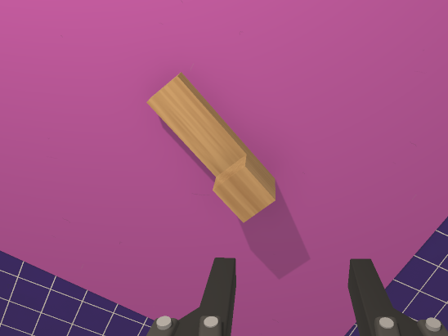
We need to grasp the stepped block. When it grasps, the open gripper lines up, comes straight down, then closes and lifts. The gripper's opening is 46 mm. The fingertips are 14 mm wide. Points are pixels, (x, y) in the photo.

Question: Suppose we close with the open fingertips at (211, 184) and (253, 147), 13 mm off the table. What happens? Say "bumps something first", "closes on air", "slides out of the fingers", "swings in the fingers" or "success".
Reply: success
